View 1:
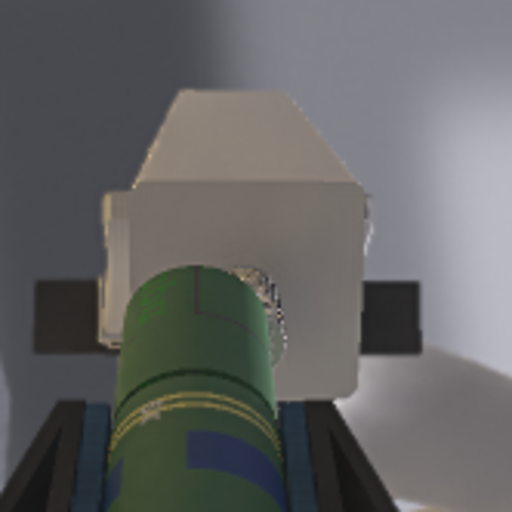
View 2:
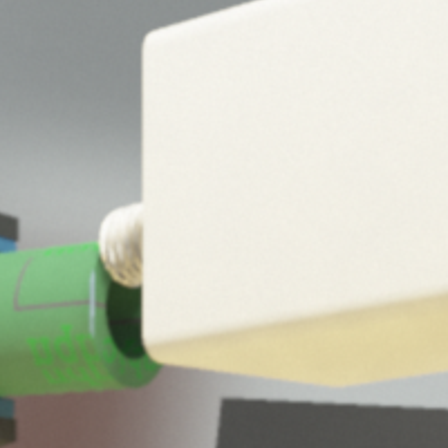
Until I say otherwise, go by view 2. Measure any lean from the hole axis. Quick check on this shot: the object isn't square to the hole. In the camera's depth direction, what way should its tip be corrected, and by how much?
Toward the camera, 12°
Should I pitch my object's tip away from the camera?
No.
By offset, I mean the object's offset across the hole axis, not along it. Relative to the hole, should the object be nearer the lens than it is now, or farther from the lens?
Farther
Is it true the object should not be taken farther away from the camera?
No
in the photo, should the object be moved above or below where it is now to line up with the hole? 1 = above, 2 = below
2
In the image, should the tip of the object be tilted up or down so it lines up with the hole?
up
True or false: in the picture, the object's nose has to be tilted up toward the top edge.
True
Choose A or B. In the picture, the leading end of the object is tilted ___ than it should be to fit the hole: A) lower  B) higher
A
